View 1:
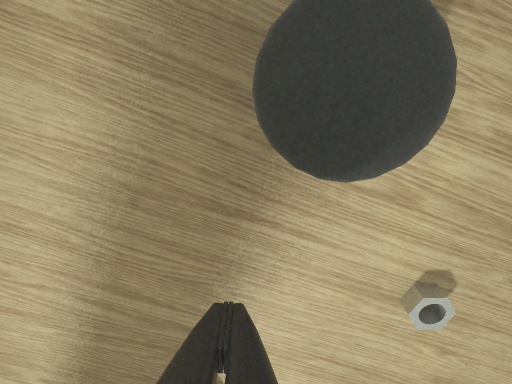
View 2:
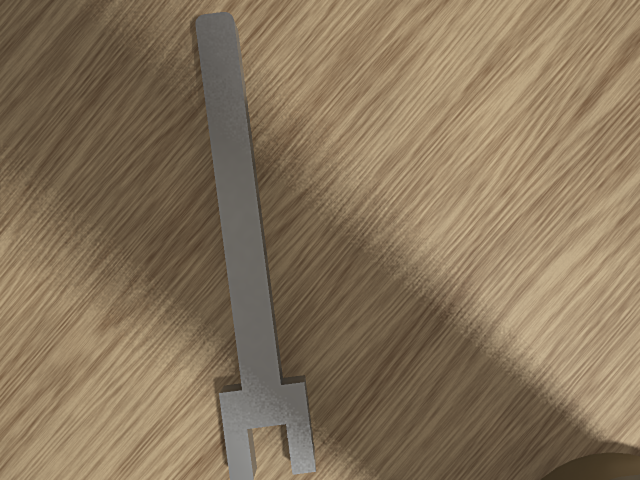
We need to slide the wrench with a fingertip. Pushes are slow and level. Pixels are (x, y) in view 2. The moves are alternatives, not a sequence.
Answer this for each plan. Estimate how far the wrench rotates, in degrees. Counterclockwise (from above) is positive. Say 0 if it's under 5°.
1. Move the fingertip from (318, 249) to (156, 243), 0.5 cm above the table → 24
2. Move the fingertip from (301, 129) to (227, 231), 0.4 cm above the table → 15
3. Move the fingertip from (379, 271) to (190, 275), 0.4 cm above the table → -22
